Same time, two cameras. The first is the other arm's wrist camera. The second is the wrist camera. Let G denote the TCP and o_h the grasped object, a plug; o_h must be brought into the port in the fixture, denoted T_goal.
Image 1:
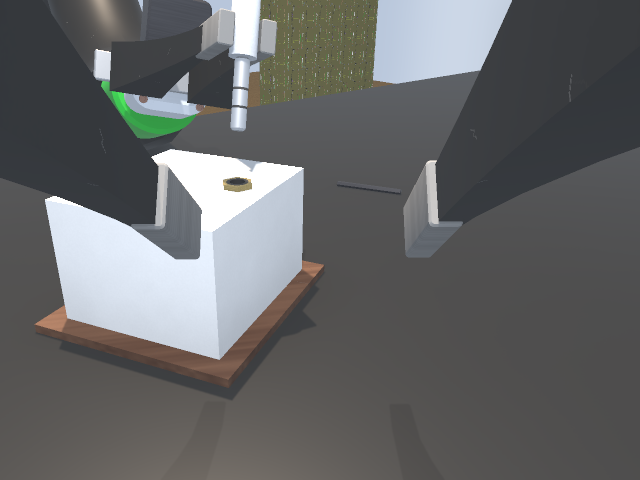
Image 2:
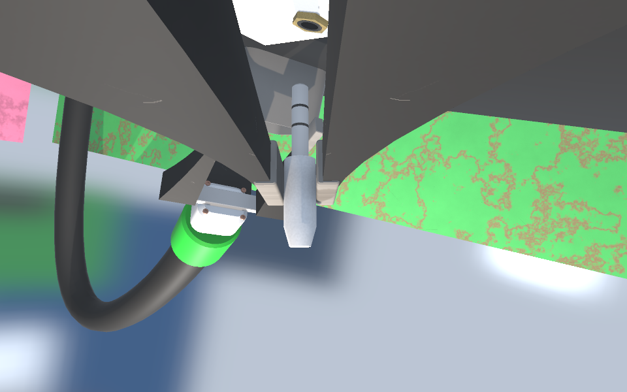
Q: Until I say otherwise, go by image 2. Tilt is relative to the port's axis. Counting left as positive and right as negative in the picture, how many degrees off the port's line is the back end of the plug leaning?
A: -9.9°

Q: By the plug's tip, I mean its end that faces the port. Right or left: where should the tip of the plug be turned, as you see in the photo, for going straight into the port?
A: right

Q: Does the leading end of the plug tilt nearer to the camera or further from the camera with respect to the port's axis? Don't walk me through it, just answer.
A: Further
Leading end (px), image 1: (237, 130)
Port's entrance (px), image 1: (237, 181)
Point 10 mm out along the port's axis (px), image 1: (236, 159)
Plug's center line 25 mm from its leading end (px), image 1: (241, 69)
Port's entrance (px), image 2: (309, 25)
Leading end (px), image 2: (300, 85)
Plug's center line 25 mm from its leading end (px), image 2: (300, 147)
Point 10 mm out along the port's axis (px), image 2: (304, 52)
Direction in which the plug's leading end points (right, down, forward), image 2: [-0.01, -0.97, 0.22]
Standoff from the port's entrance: 22.5 mm
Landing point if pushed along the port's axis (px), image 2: (311, 27)
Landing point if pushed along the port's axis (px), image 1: (239, 182)

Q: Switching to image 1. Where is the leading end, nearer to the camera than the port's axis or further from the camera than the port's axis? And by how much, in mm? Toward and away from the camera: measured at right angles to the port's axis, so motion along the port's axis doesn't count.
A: Nearer, 0.6 mm
